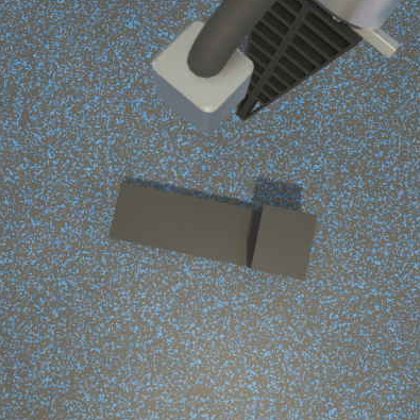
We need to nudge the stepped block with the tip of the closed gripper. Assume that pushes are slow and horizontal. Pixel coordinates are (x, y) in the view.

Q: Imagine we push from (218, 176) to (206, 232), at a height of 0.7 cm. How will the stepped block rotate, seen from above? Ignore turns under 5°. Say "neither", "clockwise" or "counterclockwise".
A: counterclockwise

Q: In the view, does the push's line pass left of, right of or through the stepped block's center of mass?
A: Left of it

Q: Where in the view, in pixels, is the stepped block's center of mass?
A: (235, 234)

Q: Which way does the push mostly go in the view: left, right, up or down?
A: down
